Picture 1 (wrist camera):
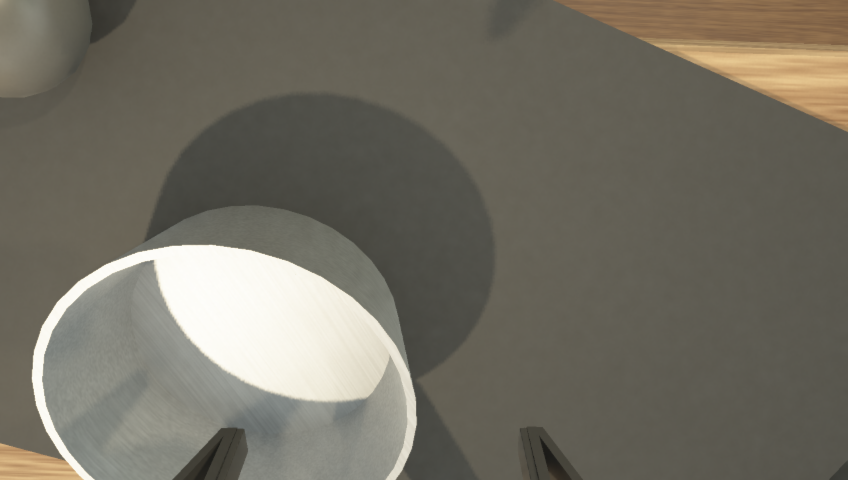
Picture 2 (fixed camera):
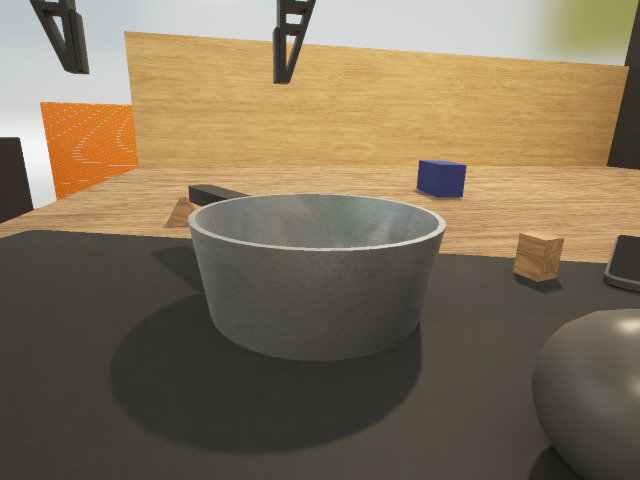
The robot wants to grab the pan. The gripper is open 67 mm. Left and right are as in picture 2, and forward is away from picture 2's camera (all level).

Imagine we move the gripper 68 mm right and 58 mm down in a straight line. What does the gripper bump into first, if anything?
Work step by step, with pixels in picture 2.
Path of the gripper's tip: [185, 78] to [357, 231]
Height above the table: 122 mm to 64 mm
Nothing is in the way.
Answer: Nothing
